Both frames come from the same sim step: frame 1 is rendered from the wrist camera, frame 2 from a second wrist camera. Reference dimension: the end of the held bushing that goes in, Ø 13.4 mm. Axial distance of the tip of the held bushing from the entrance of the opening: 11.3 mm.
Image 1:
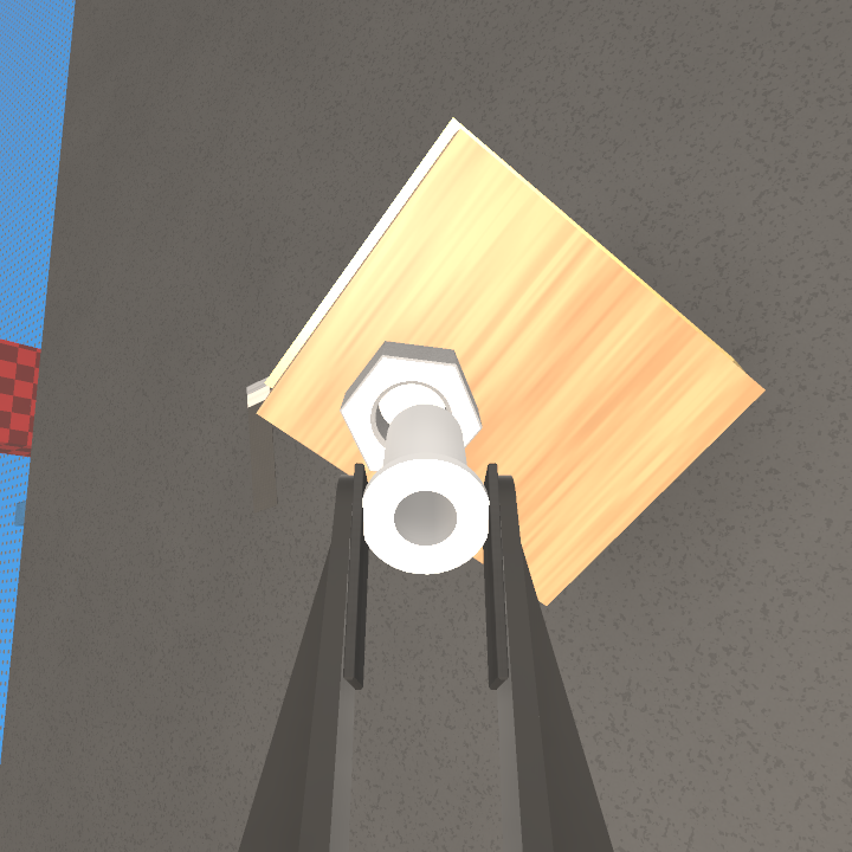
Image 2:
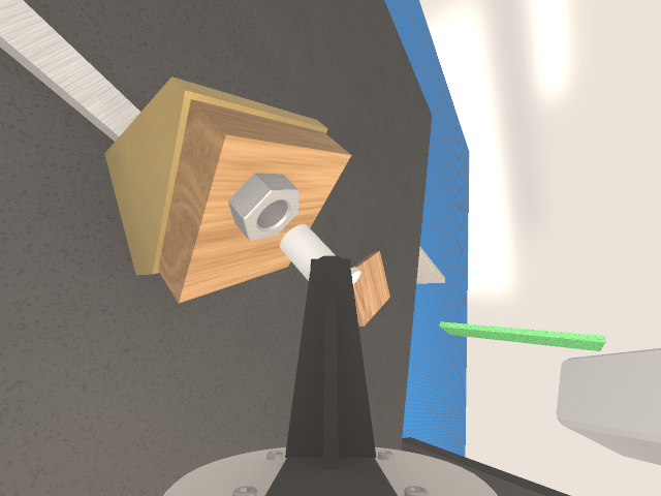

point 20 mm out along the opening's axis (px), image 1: [409, 464]
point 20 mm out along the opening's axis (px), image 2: [306, 251]
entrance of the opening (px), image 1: [411, 420]
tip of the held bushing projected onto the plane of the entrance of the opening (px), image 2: [276, 218]
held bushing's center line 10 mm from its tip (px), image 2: [310, 255]
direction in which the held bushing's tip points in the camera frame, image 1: [-0.01, -0.38, 0.93]
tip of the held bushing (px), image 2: [294, 237]

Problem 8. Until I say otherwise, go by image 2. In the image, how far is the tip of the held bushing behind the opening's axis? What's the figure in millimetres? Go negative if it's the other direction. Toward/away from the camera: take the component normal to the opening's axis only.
3
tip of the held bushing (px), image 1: [424, 439]
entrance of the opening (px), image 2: [274, 216]

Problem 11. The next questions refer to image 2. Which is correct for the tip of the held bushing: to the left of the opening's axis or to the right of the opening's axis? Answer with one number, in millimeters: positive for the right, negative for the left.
0
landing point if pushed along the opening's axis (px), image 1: [424, 416]

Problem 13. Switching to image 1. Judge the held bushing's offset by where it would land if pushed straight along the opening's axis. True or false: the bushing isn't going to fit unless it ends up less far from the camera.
False

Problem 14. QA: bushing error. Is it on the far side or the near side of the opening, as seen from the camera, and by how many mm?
Near side, 1 mm
